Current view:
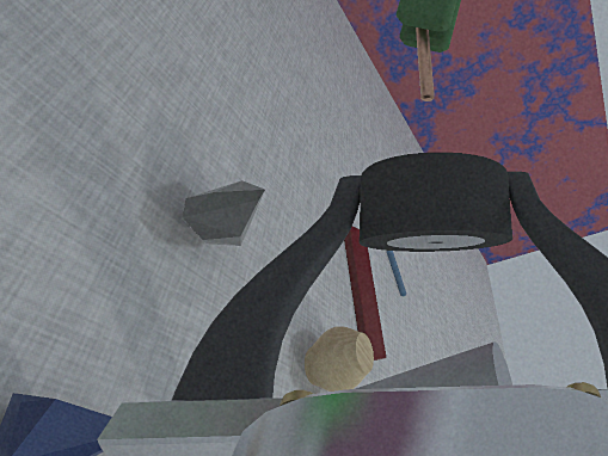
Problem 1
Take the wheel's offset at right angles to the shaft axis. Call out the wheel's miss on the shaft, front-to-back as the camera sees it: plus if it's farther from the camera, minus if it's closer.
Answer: +2.3 mm
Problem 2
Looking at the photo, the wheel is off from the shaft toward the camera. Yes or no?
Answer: No
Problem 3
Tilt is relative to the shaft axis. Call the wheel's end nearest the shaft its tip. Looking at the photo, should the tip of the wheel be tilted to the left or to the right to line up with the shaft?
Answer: To the left.
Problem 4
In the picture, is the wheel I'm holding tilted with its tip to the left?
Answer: No
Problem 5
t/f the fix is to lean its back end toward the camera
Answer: false
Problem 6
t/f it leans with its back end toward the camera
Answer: true
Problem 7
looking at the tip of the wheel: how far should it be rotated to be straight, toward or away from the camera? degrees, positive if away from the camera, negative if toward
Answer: -2.1°
